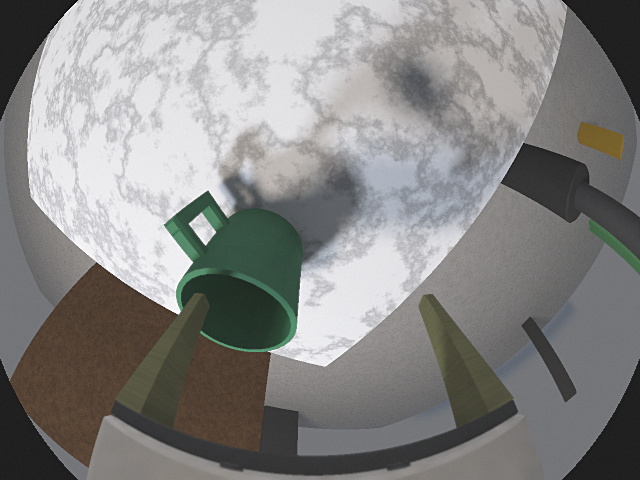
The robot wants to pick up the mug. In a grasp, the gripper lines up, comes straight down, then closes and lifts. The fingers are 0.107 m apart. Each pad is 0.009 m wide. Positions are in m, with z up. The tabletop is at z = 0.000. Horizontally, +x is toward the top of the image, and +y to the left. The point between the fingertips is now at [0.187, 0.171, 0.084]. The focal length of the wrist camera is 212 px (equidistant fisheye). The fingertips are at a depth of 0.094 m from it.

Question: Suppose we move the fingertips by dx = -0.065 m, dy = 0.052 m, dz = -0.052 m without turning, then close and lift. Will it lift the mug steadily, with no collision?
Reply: No
